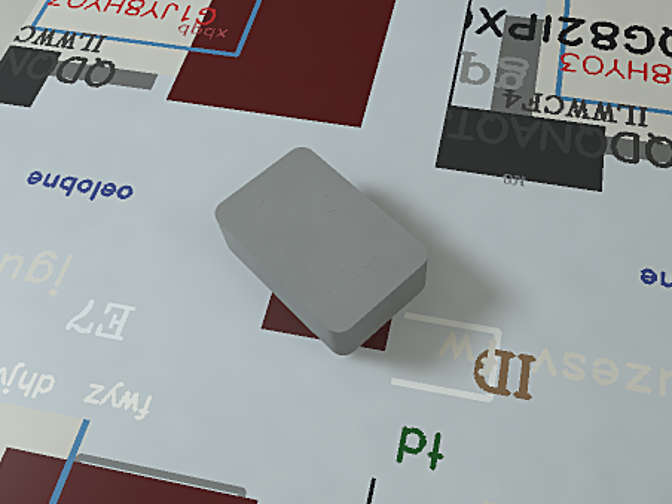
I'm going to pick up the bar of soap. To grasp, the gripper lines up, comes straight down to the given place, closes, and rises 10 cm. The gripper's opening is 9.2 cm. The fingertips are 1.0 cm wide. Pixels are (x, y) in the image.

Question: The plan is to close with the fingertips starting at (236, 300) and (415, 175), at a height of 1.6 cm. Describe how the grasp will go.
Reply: It's held firmly, and lifts cleanly.
